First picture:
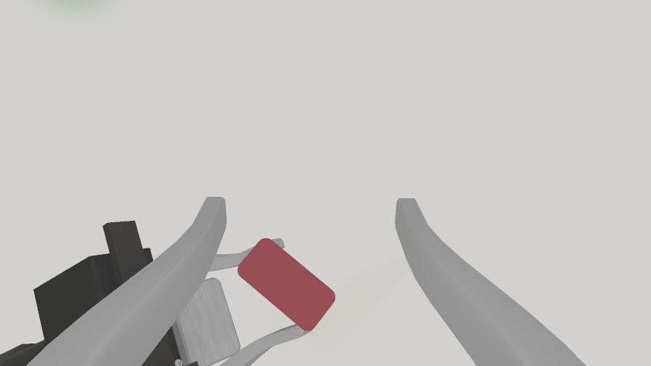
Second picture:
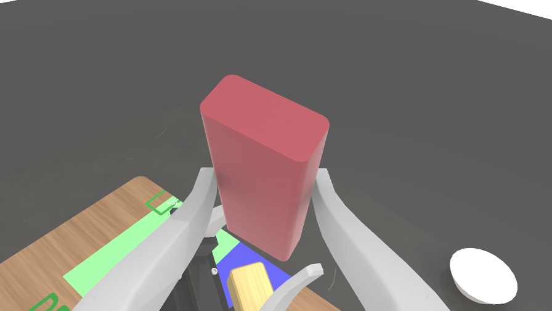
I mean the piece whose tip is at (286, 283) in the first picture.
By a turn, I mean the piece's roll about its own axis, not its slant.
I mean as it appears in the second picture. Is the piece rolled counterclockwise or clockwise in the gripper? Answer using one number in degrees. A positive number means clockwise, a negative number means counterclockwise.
+31
